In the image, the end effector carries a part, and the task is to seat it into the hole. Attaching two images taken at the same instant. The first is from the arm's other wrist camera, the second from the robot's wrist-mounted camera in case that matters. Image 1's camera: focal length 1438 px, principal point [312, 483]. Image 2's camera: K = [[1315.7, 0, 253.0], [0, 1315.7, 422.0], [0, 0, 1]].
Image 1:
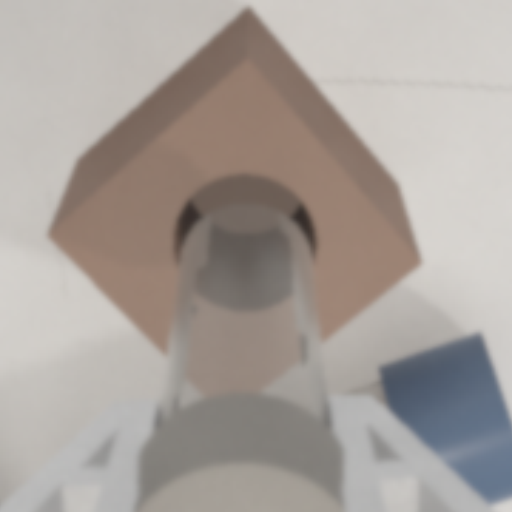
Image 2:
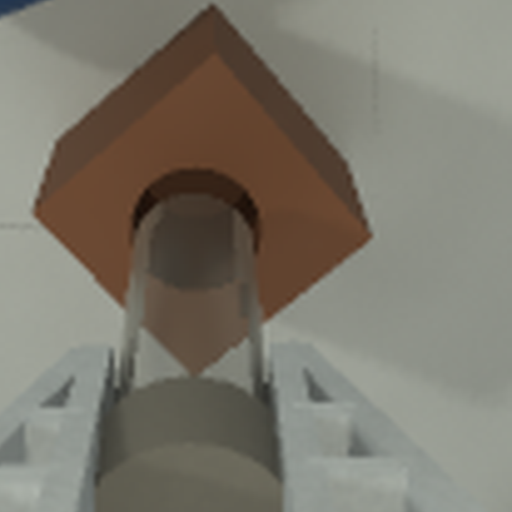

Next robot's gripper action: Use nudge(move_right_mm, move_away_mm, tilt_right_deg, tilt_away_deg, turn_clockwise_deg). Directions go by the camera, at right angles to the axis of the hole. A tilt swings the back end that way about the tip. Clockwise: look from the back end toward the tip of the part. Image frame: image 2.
nudge(0.2, 0.1, 0, 0, 0)
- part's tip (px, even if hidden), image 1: [246, 264]
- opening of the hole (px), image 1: [245, 244]
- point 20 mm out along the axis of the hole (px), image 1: [243, 310]
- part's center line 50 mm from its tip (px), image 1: [243, 485]
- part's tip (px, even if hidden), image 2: [194, 248]
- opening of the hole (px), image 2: [195, 230]
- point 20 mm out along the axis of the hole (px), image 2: [195, 294]
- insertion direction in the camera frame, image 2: [-0.04, -0.47, 0.88]
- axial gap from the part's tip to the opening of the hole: 6.3 mm
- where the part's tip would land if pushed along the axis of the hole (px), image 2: [194, 230]
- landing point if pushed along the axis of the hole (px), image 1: [246, 245]
